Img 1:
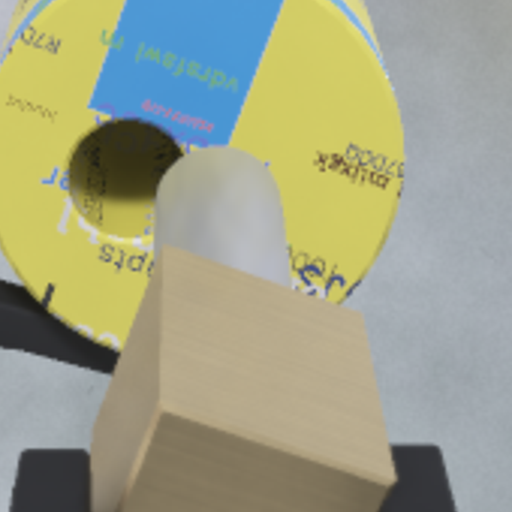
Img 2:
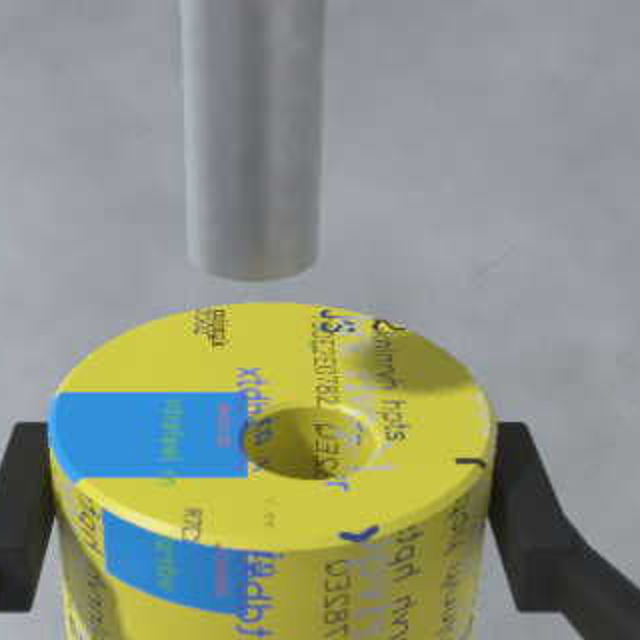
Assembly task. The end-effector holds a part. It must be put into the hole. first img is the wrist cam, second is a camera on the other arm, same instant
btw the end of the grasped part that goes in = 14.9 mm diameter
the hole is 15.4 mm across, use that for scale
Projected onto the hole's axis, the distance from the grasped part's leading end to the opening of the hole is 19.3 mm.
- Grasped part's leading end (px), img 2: (253, 251)
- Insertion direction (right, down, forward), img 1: [0.00, -0.44, 0.90]
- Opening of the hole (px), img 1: (128, 181)
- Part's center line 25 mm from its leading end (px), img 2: (253, 32)
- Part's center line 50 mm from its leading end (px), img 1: (225, 370)
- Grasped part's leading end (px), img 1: (218, 207)

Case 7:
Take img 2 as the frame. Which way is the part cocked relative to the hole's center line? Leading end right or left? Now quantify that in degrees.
0°
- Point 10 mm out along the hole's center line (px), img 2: (312, 364)
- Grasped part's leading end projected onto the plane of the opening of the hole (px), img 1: (216, 158)
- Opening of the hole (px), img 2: (310, 438)

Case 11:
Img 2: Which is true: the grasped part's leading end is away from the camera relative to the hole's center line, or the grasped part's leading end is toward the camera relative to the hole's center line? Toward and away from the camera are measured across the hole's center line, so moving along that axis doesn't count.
Away

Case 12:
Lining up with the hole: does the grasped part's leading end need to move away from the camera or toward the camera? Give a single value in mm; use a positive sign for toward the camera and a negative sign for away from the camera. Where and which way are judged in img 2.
9
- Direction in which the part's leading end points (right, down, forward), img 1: [0.00, -0.44, 0.90]
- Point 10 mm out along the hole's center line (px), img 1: (126, 206)
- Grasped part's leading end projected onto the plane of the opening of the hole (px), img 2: (253, 395)
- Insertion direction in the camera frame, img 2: [0.00, 0.82, 0.58]
